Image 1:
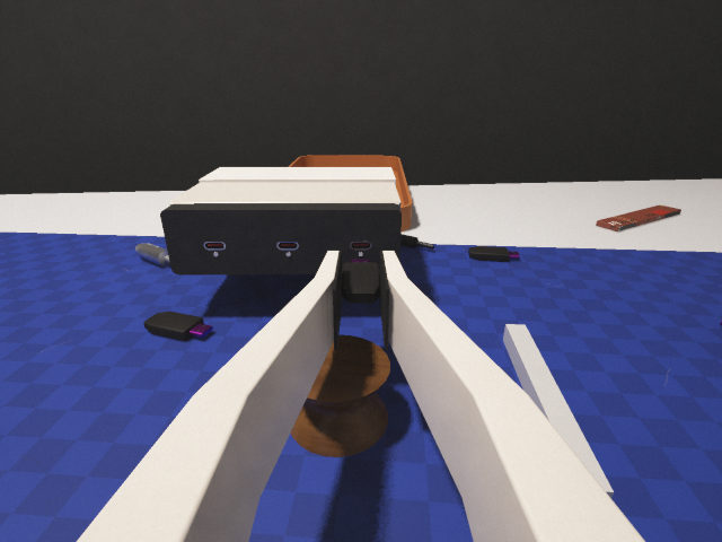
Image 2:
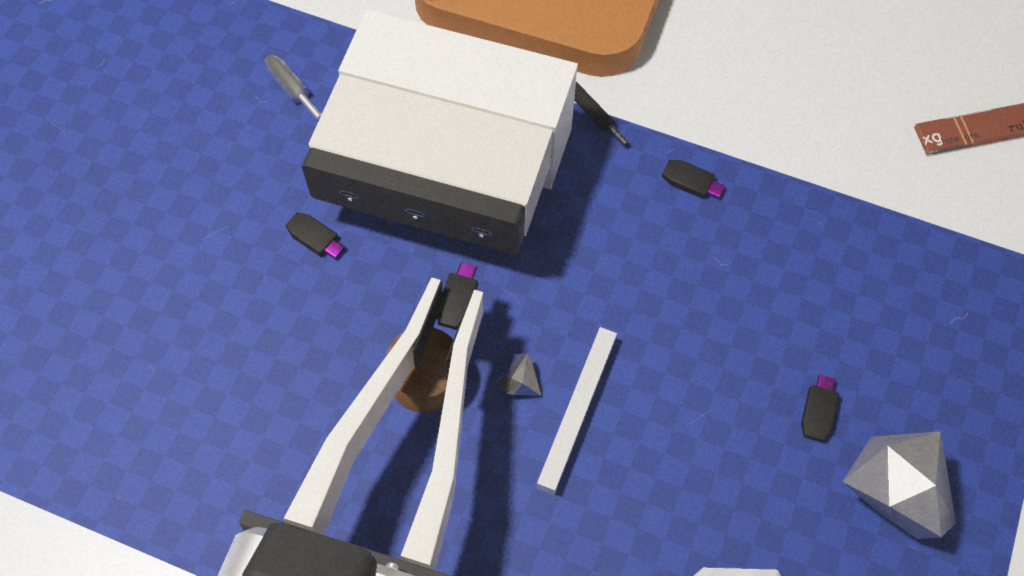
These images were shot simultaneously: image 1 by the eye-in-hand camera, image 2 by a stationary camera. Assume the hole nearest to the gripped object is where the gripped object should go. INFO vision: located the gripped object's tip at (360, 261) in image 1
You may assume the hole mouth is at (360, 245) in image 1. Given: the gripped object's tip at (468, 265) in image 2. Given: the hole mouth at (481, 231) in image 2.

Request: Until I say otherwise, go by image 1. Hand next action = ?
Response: It's lined up and straight, so push it straight in.
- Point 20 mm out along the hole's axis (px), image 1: (360, 263)
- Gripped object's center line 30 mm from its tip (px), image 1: (361, 296)
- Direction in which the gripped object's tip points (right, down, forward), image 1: [-0.01, -0.41, 0.91]
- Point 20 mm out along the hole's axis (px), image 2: (468, 268)
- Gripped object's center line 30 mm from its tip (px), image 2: (448, 322)
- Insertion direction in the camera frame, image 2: [0.30, -0.86, 0.41]
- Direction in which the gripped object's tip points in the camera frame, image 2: [0.29, -0.86, 0.41]
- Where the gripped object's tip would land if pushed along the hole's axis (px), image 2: (481, 231)
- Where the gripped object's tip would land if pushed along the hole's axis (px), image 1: (360, 245)

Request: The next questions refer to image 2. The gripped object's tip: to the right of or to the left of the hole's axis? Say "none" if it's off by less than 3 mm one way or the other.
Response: none
